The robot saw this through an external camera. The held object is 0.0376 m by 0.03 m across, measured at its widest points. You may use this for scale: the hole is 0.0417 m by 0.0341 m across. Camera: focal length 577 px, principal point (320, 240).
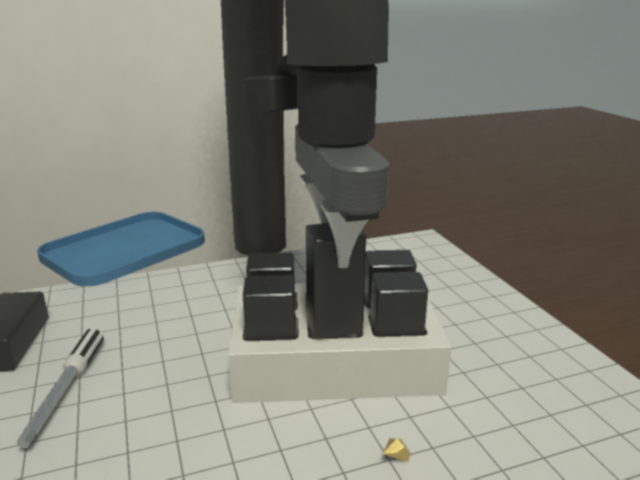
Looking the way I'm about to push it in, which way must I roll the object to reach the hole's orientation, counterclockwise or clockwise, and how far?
Clockwise, 11°.
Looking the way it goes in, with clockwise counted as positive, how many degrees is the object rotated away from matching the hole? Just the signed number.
-11
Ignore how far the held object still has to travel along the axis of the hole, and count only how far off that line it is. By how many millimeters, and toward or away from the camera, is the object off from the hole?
3 mm toward the camera.
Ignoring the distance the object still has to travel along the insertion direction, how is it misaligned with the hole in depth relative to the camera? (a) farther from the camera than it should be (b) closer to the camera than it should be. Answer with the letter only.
b
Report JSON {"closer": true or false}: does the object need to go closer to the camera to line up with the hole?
{"closer": false}
